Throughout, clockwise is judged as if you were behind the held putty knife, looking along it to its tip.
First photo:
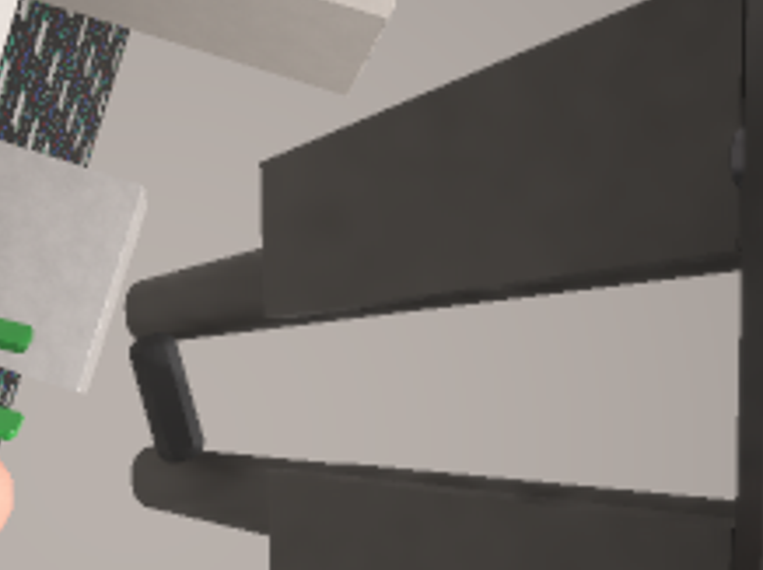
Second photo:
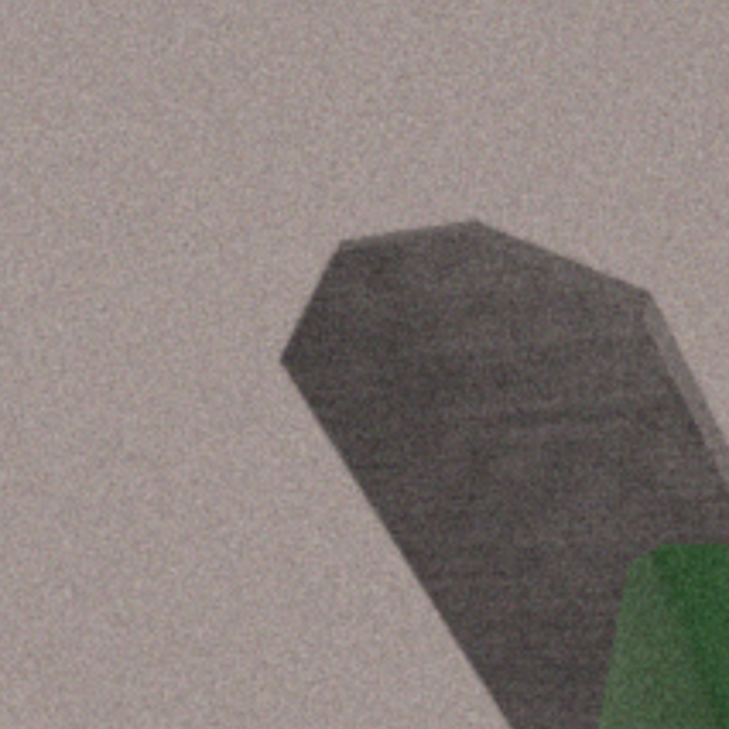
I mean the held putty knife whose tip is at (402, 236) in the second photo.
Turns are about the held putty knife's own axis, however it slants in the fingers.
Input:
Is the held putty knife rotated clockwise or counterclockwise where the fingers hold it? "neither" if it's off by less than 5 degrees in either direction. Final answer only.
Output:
counterclockwise

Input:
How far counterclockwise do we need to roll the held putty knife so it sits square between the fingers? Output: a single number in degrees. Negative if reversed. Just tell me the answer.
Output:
-14
